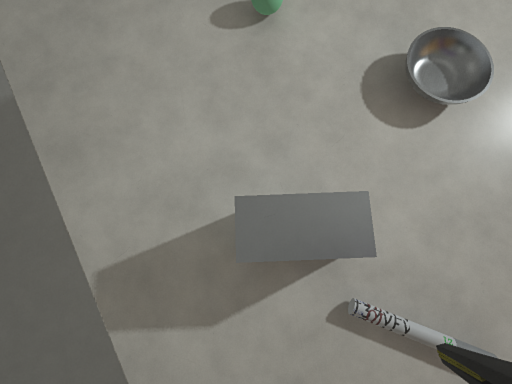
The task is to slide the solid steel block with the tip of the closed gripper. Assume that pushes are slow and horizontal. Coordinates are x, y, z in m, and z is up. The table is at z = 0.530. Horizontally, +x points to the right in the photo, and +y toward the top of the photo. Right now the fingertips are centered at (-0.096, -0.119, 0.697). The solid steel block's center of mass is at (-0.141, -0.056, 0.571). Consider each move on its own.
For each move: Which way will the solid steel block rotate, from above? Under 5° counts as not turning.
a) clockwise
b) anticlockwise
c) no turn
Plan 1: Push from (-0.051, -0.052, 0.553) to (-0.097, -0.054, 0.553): c
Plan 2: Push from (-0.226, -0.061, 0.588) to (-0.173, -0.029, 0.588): a
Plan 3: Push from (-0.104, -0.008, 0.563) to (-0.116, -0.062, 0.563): a
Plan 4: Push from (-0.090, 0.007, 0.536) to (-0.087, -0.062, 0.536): a
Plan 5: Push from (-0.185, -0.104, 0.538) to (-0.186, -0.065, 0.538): a
